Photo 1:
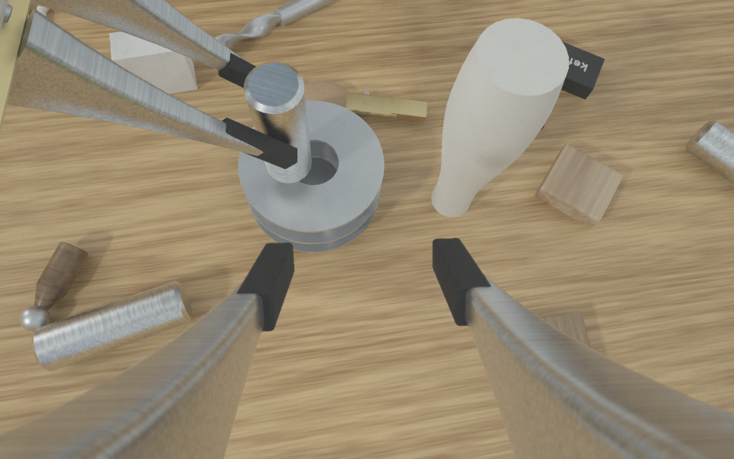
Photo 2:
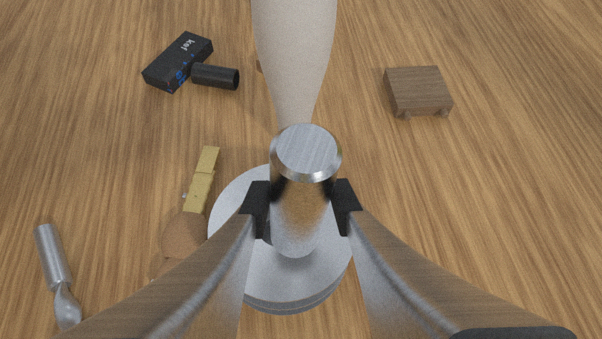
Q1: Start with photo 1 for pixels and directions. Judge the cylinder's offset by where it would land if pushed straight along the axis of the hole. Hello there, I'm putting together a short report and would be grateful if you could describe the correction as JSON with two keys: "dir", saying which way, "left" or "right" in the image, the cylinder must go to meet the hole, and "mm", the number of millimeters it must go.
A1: {"dir": "right", "mm": 12}

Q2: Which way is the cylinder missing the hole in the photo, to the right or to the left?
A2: It's missing it to the left.

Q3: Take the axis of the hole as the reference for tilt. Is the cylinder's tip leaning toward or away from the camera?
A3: It's leaning away from the camera.

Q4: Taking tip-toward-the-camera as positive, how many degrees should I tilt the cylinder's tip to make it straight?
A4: 3 degrees

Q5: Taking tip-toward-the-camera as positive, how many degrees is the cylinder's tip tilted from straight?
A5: -3 degrees

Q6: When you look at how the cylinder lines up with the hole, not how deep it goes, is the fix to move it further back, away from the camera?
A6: Yes

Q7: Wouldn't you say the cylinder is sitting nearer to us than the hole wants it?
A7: Yes
